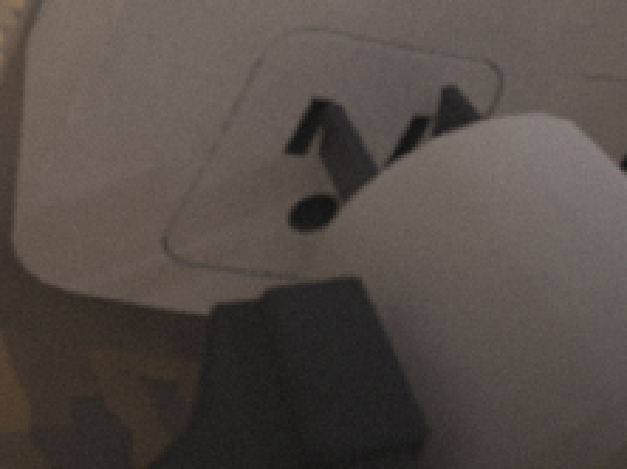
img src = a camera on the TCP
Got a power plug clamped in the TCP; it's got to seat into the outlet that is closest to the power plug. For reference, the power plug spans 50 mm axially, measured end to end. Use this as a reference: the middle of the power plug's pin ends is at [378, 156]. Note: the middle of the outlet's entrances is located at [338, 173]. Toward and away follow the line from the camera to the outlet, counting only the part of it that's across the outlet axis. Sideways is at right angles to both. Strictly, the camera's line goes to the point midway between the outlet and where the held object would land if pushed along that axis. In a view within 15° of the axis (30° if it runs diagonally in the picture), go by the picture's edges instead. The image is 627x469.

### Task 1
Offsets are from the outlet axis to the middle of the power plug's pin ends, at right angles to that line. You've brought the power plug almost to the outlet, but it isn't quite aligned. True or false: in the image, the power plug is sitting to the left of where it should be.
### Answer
False

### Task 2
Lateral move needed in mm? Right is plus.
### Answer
-4.5 mm

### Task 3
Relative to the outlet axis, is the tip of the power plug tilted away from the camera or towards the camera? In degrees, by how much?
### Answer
0°

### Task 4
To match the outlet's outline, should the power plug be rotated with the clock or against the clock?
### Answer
with

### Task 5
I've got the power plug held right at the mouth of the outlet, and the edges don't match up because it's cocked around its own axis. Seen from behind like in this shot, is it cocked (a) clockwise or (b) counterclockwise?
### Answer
b

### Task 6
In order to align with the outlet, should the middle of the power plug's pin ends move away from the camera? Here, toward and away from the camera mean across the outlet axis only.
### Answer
yes

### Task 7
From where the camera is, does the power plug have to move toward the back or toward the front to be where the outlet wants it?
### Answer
back
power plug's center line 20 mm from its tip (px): [450, 277]
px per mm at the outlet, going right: 9.5
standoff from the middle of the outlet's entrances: 2.2 mm
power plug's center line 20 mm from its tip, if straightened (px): [450, 277]
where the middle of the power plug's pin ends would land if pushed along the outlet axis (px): [372, 146]
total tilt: 0°
